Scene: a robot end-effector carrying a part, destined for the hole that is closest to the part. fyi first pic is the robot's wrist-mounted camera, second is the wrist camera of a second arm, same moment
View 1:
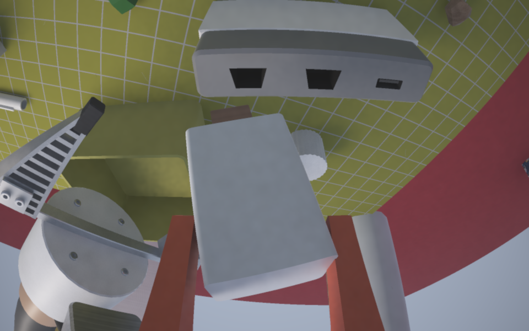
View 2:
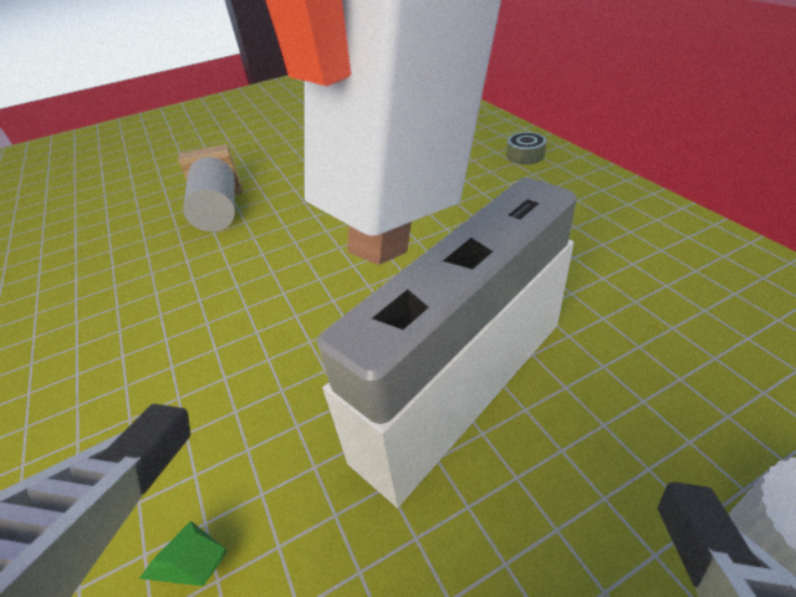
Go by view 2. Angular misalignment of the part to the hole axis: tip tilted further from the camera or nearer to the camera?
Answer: nearer
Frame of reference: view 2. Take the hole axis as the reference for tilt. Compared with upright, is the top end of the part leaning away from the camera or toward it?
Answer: away
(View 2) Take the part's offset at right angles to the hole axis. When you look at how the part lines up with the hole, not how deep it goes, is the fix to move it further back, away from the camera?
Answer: Yes
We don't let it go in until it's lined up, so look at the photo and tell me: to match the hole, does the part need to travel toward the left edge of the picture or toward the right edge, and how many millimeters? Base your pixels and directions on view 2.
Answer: Toward the right edge, 3.7 mm
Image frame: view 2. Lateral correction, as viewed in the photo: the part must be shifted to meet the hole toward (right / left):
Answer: Right
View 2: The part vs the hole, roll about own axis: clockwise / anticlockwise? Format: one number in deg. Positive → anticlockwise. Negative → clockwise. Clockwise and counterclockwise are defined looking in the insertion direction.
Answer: 0
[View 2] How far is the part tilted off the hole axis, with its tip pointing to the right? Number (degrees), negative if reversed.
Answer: -12
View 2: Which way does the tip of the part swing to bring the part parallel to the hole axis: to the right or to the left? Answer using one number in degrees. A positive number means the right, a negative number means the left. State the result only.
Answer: 12
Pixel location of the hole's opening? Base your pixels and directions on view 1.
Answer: (248, 78)
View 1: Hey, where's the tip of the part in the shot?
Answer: (230, 116)
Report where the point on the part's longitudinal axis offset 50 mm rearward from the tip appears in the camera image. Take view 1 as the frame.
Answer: (264, 254)
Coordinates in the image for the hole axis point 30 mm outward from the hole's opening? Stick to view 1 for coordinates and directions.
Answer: (244, 127)
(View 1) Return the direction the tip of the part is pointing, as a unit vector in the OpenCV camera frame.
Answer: [-0.23, -0.78, 0.59]
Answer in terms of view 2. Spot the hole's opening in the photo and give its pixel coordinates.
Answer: (402, 310)
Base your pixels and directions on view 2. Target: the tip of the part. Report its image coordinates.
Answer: (380, 251)
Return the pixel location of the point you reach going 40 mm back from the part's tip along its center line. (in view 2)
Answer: (400, 62)
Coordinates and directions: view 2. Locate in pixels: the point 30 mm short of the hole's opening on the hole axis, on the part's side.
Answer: (392, 217)
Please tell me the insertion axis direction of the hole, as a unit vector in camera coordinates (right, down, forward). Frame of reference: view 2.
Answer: [0.09, 0.73, 0.68]
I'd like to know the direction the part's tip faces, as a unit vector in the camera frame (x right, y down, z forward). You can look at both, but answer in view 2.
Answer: [-0.11, 0.81, 0.57]
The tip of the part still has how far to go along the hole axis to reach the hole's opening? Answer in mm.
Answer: 23.6 mm
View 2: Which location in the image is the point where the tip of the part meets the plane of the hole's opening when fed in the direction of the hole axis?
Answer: (390, 322)
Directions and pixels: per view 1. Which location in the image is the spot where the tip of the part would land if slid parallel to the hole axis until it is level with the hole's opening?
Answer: (235, 79)
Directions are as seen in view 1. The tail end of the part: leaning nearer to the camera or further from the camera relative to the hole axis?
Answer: further
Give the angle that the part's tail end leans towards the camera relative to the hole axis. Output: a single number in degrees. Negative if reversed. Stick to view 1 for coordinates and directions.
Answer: -2
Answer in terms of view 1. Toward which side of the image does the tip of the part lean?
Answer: Left
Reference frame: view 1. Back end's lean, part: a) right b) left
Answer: a
